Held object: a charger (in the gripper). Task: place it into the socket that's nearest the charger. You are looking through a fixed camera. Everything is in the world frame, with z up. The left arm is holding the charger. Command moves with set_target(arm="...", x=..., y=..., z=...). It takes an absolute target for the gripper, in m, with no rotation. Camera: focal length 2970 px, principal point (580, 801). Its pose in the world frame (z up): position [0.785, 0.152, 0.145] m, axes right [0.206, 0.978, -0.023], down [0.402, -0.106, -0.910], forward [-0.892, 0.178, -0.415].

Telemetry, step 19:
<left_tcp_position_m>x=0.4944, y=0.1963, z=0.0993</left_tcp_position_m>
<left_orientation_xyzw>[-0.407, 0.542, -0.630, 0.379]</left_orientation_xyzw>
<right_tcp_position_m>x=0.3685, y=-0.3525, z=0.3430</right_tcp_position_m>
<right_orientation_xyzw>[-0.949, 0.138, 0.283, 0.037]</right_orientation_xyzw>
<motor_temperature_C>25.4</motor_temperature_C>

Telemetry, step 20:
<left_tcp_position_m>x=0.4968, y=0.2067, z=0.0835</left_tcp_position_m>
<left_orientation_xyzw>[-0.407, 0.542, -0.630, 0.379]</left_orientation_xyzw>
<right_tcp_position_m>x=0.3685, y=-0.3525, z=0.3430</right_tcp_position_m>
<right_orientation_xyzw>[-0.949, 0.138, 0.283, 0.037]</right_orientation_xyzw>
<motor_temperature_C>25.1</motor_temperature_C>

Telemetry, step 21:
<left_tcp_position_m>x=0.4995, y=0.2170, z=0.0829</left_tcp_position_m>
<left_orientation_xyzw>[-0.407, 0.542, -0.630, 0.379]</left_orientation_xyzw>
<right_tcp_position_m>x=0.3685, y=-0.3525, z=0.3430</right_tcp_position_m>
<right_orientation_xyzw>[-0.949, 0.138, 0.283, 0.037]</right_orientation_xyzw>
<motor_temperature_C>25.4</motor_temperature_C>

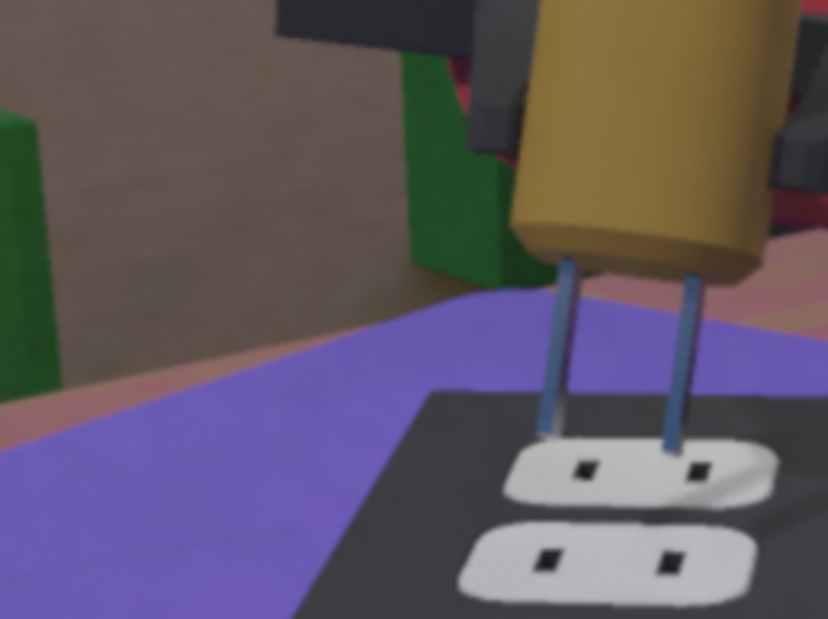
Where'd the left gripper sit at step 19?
x=0.4944, y=0.1963, z=0.0993
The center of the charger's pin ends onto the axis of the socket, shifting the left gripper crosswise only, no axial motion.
set_target(arm="left", x=0.4992, y=0.2168, z=0.0829)
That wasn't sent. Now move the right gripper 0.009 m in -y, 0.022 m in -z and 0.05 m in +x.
set_target(arm="right", x=0.4185, y=-0.3615, z=0.3210)
